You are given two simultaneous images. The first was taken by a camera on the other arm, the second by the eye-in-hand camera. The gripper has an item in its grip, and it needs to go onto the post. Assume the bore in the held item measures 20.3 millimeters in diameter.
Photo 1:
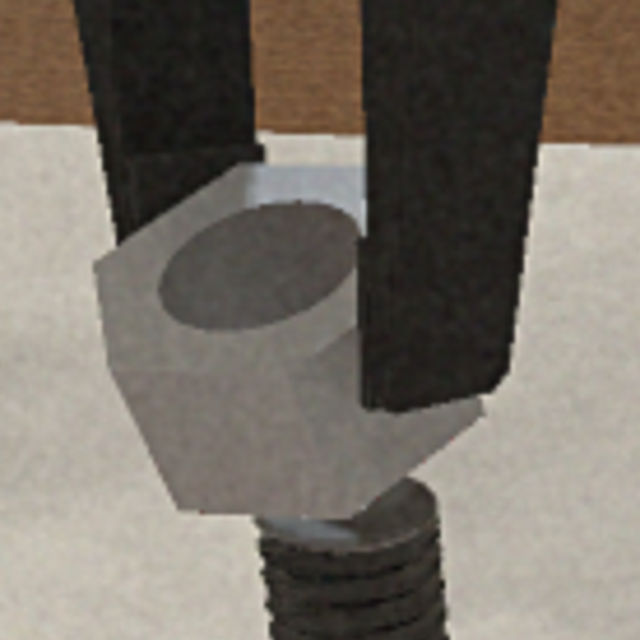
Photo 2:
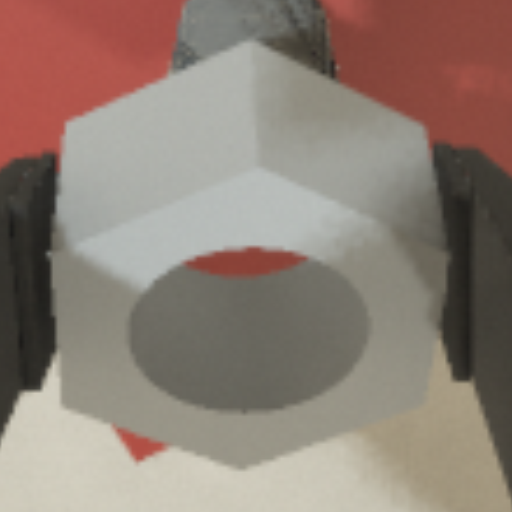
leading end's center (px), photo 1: (320, 412)
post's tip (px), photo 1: (345, 501)
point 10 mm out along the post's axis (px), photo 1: (336, 407)
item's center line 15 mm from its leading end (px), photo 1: (268, 282)
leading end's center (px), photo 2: (243, 200)
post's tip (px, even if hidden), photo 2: (250, 148)
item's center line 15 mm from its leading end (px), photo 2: (248, 317)
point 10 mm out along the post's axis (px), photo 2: (249, 185)
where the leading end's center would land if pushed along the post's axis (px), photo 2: (244, 162)
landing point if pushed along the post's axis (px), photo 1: (330, 503)
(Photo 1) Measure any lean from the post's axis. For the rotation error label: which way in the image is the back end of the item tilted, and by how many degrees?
Left, 14°
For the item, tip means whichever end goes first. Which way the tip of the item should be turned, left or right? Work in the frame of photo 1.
It should be turned to the left.
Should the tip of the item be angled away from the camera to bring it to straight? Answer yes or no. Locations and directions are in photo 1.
no
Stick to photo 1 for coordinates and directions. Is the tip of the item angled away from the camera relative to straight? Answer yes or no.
yes
